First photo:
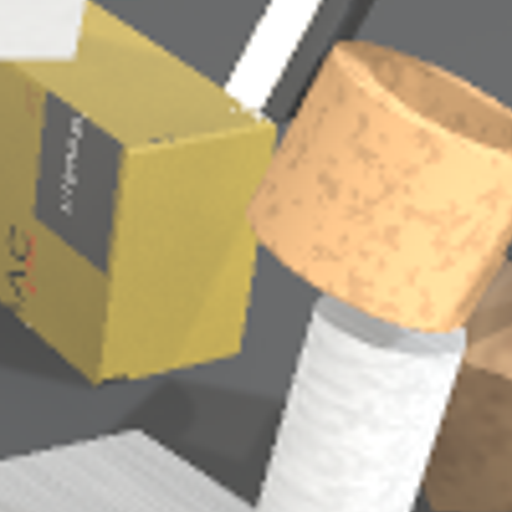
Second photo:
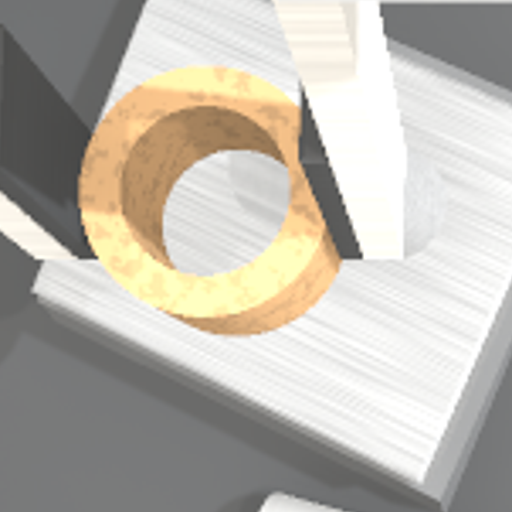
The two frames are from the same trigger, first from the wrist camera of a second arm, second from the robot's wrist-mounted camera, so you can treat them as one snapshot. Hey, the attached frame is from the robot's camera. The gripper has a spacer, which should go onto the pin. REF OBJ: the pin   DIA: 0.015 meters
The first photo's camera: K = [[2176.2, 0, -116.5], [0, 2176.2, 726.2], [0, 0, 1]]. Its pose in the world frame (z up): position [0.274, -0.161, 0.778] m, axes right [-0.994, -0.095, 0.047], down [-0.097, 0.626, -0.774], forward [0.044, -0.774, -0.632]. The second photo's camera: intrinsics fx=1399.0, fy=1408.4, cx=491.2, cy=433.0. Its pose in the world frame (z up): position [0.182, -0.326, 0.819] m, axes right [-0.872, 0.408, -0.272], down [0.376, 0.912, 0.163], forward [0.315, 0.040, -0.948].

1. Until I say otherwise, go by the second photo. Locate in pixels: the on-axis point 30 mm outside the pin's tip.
(169, 112)
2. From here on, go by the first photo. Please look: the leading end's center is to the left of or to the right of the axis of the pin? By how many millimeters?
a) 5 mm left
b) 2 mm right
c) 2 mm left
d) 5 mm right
a
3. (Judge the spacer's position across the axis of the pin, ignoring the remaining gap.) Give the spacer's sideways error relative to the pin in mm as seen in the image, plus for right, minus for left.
-5 mm
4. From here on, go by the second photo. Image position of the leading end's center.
(238, 225)
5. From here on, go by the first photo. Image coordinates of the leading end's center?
(355, 265)
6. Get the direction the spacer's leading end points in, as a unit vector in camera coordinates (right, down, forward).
[-0.38, 0.74, 0.55]
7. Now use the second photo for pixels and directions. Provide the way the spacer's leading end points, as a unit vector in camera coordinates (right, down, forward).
[0.00, 0.04, 1.00]
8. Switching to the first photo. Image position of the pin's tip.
(391, 321)
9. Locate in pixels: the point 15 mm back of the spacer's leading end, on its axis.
(437, 122)
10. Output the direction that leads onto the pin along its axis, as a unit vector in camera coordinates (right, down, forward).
[-0.15, 0.81, 0.56]
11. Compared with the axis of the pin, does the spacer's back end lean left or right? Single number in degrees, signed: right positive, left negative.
13
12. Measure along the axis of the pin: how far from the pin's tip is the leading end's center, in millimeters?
7 mm
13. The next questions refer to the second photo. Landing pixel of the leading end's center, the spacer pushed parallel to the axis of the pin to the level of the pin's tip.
(263, 231)
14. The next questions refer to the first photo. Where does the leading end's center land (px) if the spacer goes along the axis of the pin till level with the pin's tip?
(335, 332)
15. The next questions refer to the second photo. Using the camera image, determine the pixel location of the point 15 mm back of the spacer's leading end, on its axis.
(208, 194)
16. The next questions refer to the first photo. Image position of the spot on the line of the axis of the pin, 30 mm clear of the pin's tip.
(485, 16)
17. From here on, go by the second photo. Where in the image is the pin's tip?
(292, 162)
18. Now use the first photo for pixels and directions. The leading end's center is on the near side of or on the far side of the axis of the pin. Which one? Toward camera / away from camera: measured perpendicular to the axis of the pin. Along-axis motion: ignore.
near side
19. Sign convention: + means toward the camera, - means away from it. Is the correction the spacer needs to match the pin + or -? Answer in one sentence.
The correction is -.
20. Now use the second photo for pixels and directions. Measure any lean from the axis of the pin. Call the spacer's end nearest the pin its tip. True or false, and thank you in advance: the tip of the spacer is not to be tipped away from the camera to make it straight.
True
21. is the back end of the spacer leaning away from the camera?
no
